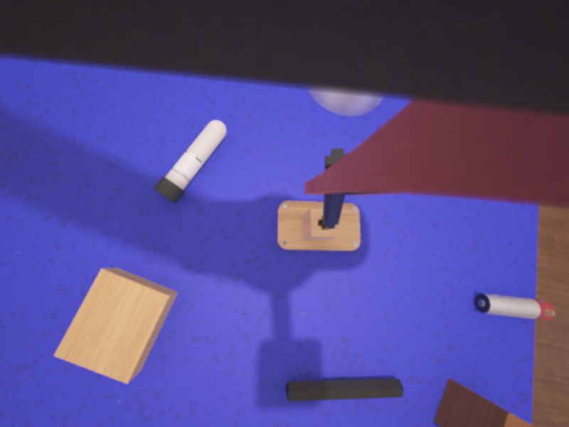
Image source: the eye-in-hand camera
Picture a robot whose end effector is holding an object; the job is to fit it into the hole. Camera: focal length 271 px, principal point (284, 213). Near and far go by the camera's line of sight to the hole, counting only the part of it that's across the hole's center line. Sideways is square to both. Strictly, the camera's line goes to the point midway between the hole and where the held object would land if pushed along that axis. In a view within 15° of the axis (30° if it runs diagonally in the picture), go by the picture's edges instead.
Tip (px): (330, 221)
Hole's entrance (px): (324, 222)
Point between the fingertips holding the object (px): (332, 189)
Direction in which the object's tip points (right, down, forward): [0.12, 0.31, 0.94]
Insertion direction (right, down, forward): [-0.13, 0.17, 0.98]
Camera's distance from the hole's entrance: 21.2 cm
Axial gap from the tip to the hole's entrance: 18.8 mm
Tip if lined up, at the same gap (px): (332, 218)
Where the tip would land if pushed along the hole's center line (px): (323, 225)
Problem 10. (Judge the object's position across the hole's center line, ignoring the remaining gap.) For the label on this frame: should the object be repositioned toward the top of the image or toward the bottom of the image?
Top
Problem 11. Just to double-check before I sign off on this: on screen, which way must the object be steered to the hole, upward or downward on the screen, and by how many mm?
Upward, 1.3 mm
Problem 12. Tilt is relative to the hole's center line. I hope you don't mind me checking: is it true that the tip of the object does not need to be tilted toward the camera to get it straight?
No
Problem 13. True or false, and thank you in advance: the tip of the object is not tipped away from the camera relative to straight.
False
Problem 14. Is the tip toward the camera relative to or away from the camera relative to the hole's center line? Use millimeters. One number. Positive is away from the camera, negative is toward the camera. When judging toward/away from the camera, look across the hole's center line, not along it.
-2.2
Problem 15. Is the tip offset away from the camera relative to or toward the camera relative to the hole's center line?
Toward
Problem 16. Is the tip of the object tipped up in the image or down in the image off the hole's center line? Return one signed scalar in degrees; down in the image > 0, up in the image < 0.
14
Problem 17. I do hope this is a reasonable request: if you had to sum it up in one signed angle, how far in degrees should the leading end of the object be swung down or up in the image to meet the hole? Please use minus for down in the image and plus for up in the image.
+14°
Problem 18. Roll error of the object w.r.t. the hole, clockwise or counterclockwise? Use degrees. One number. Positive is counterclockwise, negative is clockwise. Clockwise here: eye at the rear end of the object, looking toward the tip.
2
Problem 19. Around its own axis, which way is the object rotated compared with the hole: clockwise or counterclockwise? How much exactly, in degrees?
Counterclockwise, 2°
